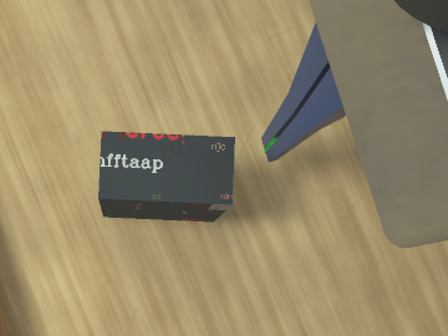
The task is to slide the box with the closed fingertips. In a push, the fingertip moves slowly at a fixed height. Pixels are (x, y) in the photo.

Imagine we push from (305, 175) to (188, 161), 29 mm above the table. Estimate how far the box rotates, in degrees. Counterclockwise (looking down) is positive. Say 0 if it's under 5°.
20
